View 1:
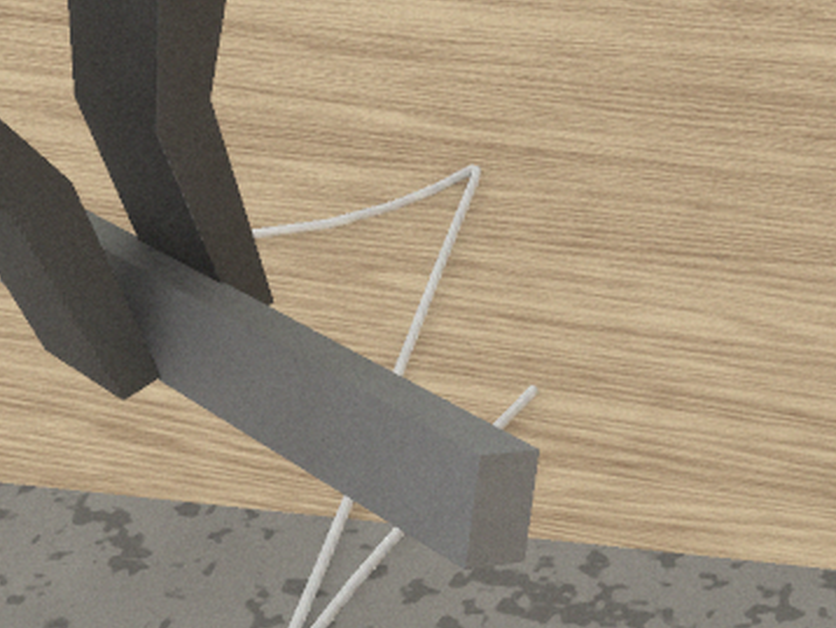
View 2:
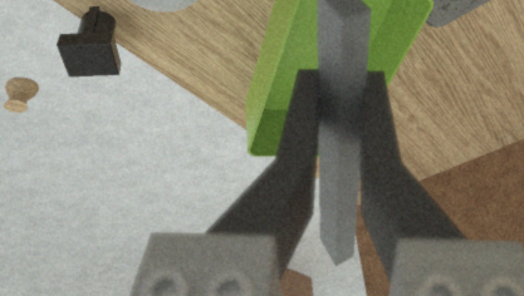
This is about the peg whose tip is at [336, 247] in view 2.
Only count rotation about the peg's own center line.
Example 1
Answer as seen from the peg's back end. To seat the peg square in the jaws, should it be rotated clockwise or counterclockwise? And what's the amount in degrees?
clockwise, 31 degrees
